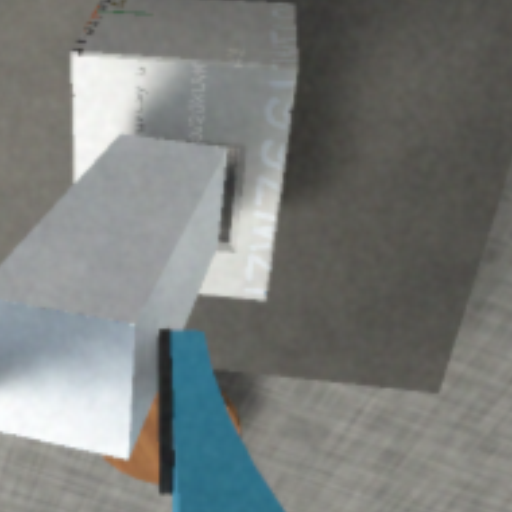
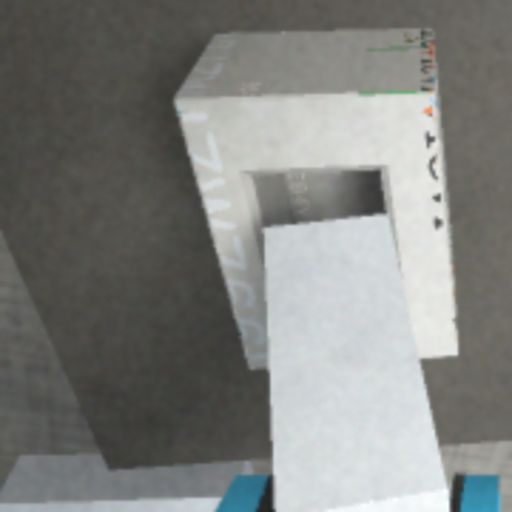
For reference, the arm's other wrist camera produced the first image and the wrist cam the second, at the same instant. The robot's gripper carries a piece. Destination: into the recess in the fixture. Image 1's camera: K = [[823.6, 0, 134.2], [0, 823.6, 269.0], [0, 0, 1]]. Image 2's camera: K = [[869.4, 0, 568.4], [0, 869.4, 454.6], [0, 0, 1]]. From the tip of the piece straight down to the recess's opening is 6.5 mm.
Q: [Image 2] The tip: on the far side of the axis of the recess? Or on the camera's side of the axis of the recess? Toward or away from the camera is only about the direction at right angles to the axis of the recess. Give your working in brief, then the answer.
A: Image 2: tip at x=336, y=271, recess at x=326, y=234
Image 1: tip at x=169, y=191, recess at x=179, y=196
Let g be the gap along the axis, d the offset away from image 2's camera, and s the offset to the right in image 2
s ≈ 3.0 mm
In image 2 it looks 6.4 mm out along the axis: 0.46 g + 0.89 d - 0.02 s = 6.4
In image 1 it looks -0.6 mm out along the axis: 0.5 g - 0.85 d - 0.17 s = -0.6
Solving: g = 6.5 mm, d = 3.9 mm
=> Far side

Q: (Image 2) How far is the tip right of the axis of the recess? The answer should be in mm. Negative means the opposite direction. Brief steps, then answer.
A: Tip at x=336, y=271, recess at x=326, y=234
Gap along the axis ≈ 6.5 mm
Pushed straight in, it lands at x=339, y=255
Its miss has a component of 15.8 px right
Scale that way ≈ 5.23 px/mm
Offset = 15.8 / 5.23 = 3.0 mm
=> 3.0

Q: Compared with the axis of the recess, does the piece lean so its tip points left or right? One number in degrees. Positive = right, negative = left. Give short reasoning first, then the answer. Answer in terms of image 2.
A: Tip at x=336, y=271
50 mm back along its center line: x=360, y=452
If it were straight, that would be at x=311, y=430
The difference has a component of 53.1 px right
At about 6.62 px/mm, that's 53.1 / 6.62 = 8.0 mm
Its back end leans asin(8.0 / 50) = 9° that way, so its tip points left
=> -9

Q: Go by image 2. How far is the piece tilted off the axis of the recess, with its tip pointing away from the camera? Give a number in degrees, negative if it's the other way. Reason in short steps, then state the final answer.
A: If it were straight, the piece would be seen about 29° from end-on
It's seen about 34° from end-on
Its back end leans 34 - 29 = 5° away from the camera, so its tip points towards the camera
=> -5

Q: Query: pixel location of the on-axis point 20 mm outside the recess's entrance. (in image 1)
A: x=169, y=244

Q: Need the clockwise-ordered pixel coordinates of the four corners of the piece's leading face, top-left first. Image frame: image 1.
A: x=119, y=133, x=227, y=147, x=217, y=247, x=116, y=231

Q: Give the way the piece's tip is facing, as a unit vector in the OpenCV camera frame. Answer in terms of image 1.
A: [0.27, -0.45, 0.85]

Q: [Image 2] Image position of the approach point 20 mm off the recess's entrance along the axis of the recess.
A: x=317, y=284

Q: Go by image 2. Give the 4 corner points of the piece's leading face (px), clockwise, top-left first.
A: x=263, y=227, x=387, y=213, x=401, y=309, x=289, y=324

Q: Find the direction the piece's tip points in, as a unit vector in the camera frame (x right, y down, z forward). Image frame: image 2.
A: [-0.25, -0.71, 0.65]

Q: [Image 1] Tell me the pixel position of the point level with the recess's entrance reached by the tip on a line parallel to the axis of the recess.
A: x=172, y=176
